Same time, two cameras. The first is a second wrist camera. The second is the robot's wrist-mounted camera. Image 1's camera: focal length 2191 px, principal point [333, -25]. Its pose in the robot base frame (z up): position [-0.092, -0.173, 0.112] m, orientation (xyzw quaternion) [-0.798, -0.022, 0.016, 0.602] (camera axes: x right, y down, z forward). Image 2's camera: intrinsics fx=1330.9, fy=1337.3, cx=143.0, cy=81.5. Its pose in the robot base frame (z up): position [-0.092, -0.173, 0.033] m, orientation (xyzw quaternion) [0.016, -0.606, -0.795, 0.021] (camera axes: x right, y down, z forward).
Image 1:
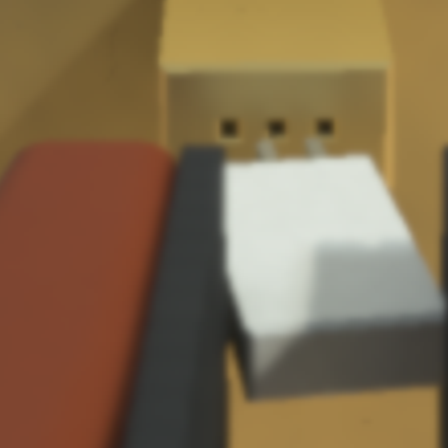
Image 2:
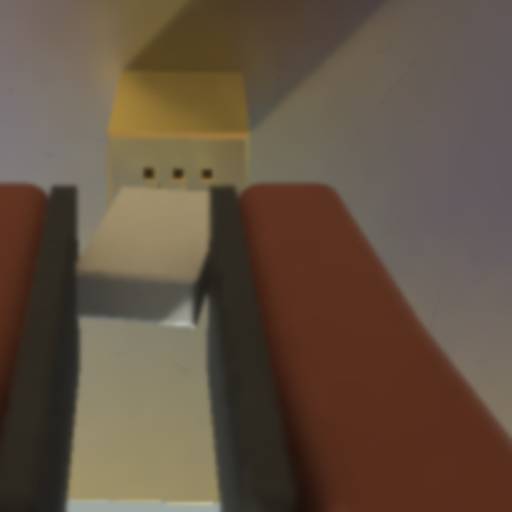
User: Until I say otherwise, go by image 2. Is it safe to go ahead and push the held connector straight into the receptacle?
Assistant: No. Tilt the held connector's rear end 7.8° right, pivoting on its leading end. Shift the held connector 1 mm left. Then slide it straight in.
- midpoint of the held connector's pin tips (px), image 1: [263, 148]
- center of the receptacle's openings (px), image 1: [277, 129]
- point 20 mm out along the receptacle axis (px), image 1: [284, 282]
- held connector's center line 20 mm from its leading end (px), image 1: [330, 313]
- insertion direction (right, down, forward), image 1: [-0.04, -0.27, 0.96]
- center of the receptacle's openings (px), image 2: [178, 174]
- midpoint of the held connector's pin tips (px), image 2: [186, 185]
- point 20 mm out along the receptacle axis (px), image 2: [173, 264]
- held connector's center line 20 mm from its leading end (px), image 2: [145, 274]
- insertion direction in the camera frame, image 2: [0.04, -0.26, 0.96]
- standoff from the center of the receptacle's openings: 3 mm
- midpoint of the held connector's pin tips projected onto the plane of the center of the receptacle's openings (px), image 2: [186, 174]
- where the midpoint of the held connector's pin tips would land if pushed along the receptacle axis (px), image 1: [263, 129]
